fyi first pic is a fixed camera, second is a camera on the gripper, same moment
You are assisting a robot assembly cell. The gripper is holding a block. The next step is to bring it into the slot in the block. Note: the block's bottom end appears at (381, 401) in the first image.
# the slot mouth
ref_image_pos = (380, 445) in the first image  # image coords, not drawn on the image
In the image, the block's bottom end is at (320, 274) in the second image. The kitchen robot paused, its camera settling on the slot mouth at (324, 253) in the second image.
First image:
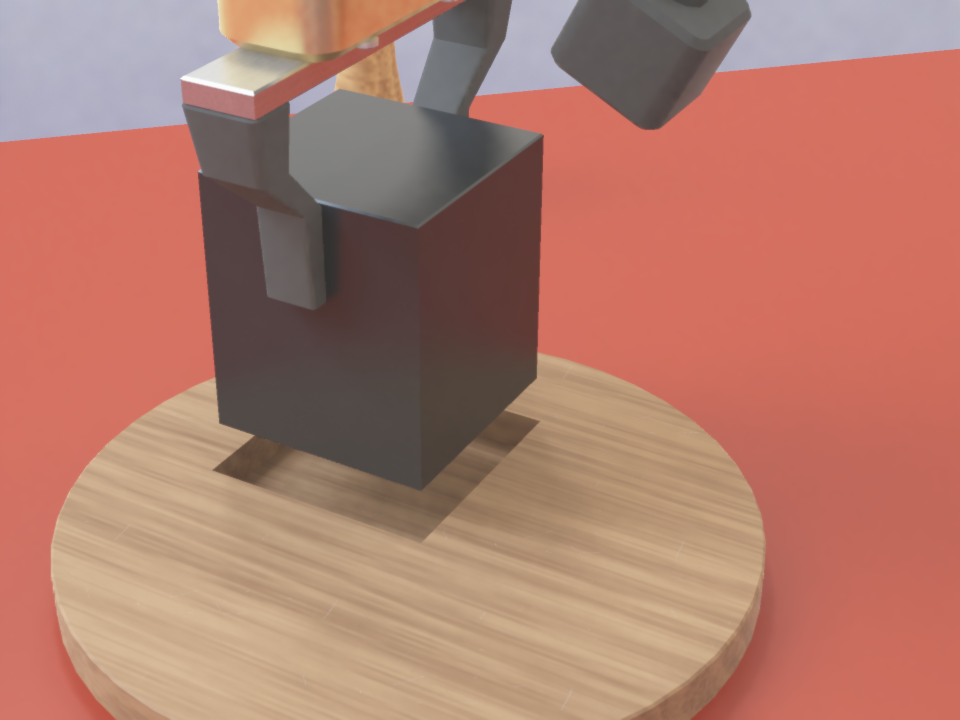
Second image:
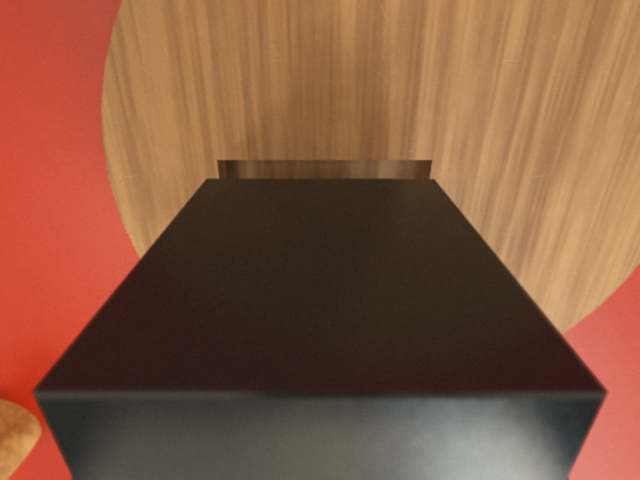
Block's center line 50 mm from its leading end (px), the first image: (376, 218)
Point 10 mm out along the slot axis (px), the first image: (379, 411)
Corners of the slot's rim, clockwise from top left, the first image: (211, 470), (345, 362), (540, 421), (421, 543)
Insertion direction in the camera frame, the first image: [-0.01, 0.86, 0.51]
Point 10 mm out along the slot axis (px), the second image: (324, 270)
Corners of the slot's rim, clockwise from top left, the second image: (216, 159), (432, 159), (409, 329), (237, 329)
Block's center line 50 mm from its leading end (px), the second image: (320, 432)
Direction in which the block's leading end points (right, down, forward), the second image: [0.00, -0.46, 0.89]
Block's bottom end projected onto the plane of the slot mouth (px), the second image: (320, 253)
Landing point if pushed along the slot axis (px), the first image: (382, 442)
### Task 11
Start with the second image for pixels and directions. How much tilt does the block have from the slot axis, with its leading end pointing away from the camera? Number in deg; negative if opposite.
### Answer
0
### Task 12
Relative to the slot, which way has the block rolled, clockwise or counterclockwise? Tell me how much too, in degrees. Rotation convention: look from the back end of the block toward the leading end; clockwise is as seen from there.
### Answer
0 deg
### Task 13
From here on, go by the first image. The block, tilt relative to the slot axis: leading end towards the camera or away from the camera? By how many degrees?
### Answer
0 deg
